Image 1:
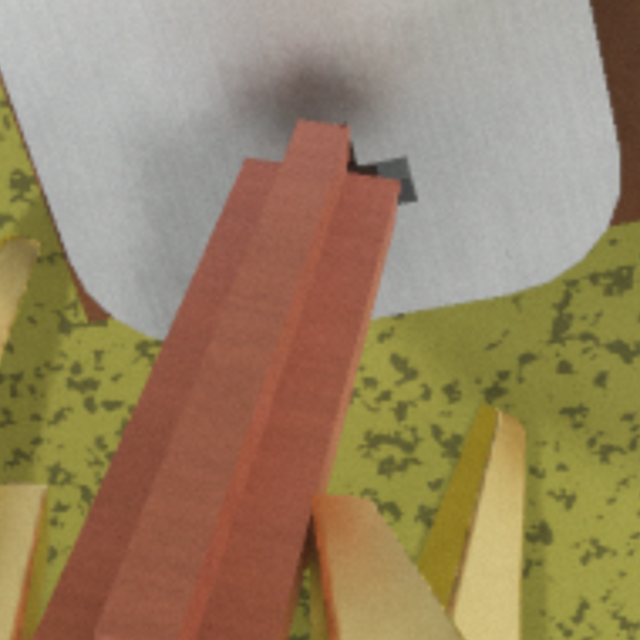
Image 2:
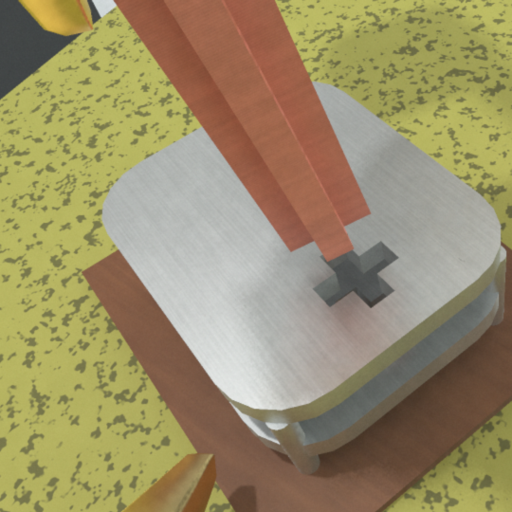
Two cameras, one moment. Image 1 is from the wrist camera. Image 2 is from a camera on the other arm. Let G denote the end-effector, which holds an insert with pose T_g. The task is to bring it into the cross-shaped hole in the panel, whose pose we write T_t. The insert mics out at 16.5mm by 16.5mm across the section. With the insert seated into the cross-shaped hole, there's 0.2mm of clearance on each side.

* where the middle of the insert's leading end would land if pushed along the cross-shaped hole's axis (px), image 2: (336, 255)
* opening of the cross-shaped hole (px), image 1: (338, 193)
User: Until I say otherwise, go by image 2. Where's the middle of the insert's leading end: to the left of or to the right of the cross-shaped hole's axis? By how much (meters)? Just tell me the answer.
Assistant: left, 0.0027 m
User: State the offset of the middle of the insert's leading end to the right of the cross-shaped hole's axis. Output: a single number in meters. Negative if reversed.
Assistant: -0.0027
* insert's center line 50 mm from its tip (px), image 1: (207, 515)
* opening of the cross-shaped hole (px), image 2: (356, 273)
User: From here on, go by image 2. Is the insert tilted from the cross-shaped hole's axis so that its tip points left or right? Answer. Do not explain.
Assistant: right
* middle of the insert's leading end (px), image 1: (321, 187)
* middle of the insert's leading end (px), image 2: (327, 223)
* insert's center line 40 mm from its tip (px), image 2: (233, 59)
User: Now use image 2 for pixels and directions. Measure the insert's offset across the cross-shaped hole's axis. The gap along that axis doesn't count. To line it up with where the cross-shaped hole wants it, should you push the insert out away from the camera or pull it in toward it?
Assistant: Pull in
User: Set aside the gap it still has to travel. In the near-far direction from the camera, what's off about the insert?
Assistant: It's too far from the camera.
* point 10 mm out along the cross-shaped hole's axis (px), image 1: (336, 238)
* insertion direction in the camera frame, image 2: [0.11, 0.57, 0.81]
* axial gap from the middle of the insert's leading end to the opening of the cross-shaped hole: 0.0097 m
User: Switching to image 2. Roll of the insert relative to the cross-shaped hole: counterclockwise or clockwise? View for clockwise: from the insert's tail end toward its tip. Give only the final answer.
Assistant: clockwise
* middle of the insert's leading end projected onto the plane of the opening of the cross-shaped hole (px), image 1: (323, 146)
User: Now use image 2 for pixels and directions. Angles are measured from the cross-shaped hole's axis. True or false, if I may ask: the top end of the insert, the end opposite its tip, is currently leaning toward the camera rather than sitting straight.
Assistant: True
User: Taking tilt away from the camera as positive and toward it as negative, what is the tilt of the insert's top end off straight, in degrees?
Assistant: -4°
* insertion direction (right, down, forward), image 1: [0.11, -0.41, 0.90]
